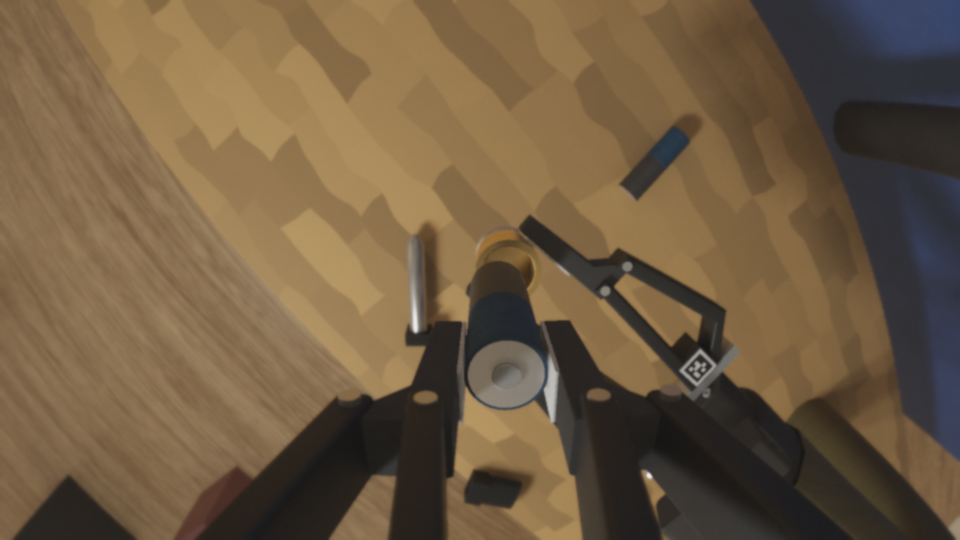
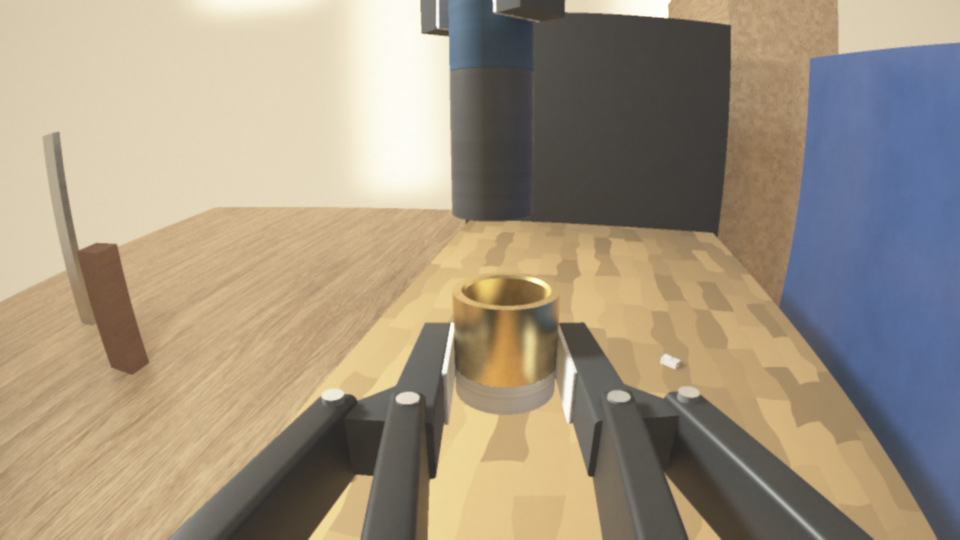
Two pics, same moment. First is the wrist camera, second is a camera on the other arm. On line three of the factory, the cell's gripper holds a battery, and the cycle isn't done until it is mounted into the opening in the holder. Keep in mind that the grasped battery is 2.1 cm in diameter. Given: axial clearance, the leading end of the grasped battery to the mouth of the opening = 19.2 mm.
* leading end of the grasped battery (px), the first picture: (498,287)
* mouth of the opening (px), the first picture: (508,272)
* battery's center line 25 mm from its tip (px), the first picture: (500,310)
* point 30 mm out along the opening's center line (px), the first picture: (512,295)
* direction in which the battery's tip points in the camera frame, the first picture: [0.01, -0.28, 0.96]
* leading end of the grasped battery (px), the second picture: (492,214)
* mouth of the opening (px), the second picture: (506,289)
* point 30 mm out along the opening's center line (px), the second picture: (506,174)
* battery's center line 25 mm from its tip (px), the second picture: (492,116)
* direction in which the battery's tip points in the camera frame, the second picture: [0.01, 0.95, 0.31]
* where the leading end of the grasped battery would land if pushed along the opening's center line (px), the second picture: (492,284)
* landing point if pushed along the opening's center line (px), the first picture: (496,273)
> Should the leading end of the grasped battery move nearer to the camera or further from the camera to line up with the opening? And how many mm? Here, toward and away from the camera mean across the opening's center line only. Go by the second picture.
3.6 mm nearer
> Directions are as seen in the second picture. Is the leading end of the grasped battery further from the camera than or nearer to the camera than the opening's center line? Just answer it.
further
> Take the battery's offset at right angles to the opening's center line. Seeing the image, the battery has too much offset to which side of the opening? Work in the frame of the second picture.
The left
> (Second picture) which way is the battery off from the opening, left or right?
left
